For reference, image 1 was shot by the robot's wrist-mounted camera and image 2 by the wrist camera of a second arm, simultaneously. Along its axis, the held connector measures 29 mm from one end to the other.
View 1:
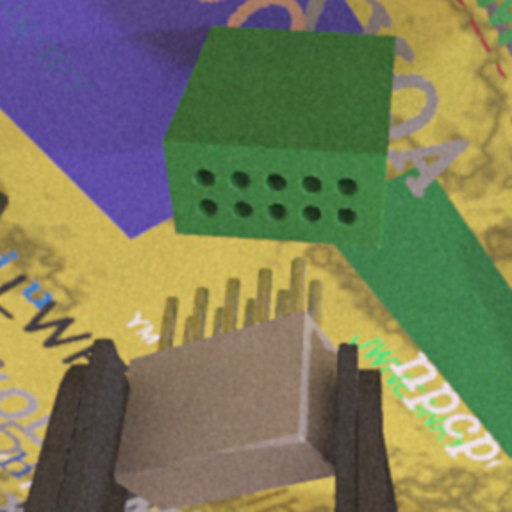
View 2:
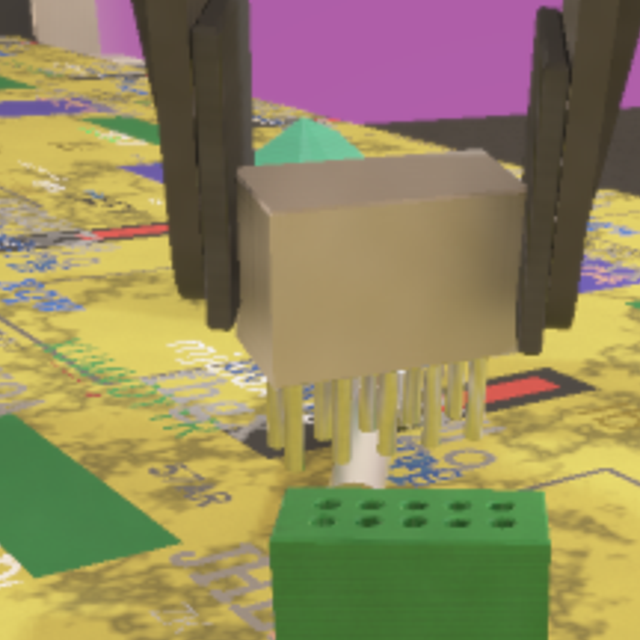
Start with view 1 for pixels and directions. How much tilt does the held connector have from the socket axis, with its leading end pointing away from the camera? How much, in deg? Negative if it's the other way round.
-10
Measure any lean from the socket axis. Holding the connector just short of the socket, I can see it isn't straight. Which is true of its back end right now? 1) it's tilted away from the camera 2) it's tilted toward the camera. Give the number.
1
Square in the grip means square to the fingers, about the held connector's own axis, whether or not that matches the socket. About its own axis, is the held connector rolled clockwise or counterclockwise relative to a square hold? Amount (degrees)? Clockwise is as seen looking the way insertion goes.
Counterclockwise, 26°
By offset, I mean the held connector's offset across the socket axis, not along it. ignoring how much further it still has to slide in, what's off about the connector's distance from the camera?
it's too far
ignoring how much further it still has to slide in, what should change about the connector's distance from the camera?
make it closer
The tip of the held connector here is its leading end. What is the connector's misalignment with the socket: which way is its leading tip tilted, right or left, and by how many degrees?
Left, 6 degrees
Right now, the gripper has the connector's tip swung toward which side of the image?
Left
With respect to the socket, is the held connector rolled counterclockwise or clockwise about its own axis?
Counterclockwise
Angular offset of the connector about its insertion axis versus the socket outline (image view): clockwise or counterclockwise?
counterclockwise
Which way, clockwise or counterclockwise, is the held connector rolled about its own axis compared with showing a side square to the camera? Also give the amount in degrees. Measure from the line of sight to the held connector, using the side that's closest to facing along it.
Counterclockwise, 34°
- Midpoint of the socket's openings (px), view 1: (276, 198)
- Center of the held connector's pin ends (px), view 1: (243, 292)
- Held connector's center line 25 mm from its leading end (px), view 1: (226, 450)
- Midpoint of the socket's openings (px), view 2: (413, 512)
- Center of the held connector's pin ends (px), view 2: (377, 440)
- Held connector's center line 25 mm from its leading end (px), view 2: (383, 214)
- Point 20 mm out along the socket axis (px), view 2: (410, 343)
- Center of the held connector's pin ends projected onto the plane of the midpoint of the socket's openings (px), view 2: (380, 540)
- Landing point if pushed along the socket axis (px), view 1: (255, 241)
